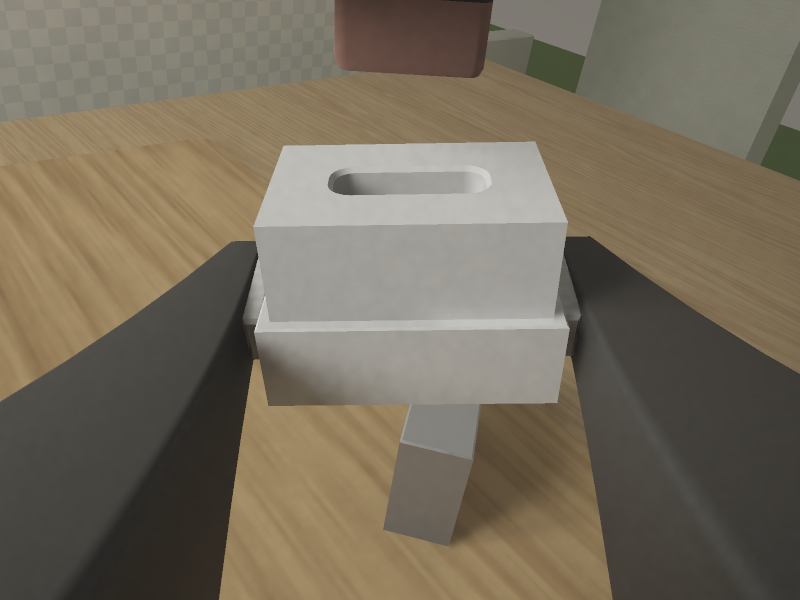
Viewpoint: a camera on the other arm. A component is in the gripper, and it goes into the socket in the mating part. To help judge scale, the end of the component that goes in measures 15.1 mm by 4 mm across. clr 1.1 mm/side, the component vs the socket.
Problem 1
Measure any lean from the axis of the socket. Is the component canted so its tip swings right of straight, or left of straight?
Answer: Left

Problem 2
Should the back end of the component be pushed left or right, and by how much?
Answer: Left, 4.5°

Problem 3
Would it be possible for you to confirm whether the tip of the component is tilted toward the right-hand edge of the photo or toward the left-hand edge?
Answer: It is tilted toward the left-hand edge.

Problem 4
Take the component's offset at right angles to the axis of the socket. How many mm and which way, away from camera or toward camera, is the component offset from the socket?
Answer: 1 mm away from the camera.

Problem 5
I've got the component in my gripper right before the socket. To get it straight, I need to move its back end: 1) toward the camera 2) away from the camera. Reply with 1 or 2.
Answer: 2

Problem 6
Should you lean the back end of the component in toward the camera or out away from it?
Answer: away

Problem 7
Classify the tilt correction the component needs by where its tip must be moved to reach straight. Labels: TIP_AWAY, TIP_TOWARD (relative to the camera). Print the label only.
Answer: TIP_TOWARD
